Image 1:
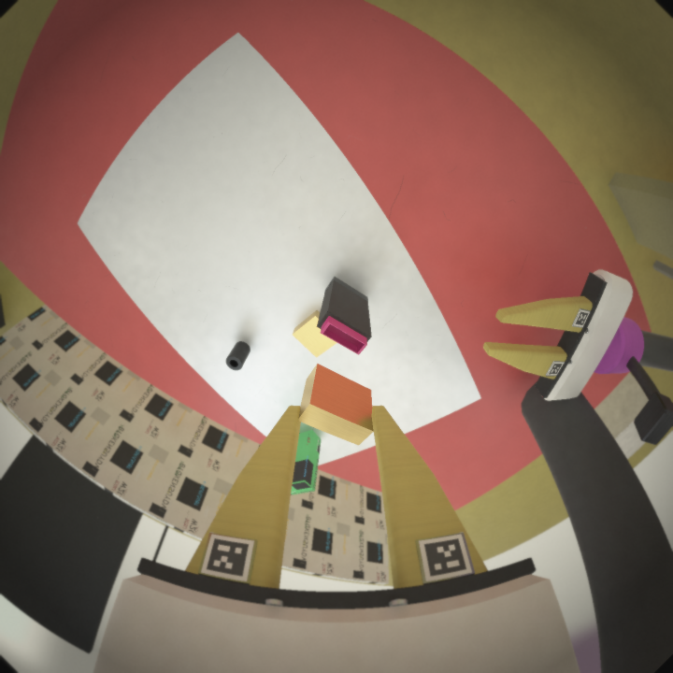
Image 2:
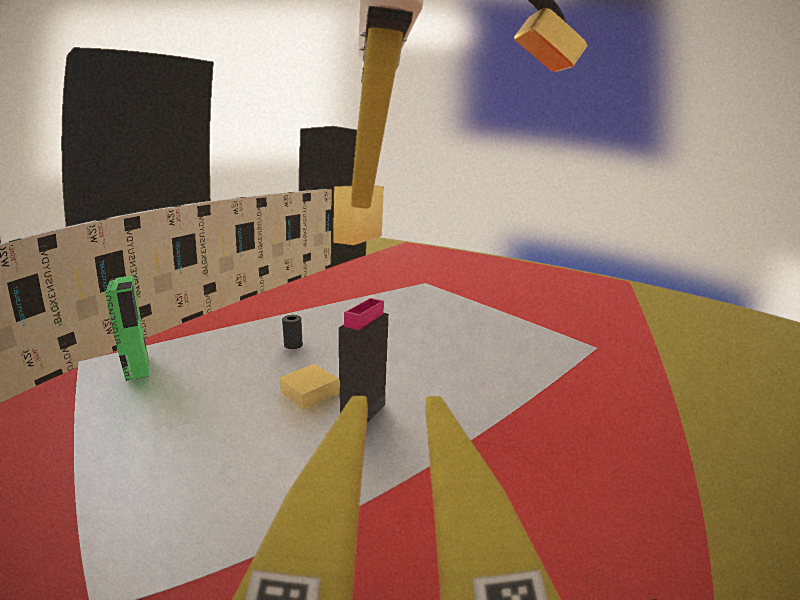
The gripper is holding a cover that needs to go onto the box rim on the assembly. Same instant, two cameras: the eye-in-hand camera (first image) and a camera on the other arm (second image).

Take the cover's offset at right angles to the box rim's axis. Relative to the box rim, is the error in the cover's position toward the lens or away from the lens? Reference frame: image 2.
Away from the lens
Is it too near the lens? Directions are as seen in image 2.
No
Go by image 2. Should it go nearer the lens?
Yes
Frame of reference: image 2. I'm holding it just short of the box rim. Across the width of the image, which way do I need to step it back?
To the right.
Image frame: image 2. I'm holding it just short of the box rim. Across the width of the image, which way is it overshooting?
To the left.
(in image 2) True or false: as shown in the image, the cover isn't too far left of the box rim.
False
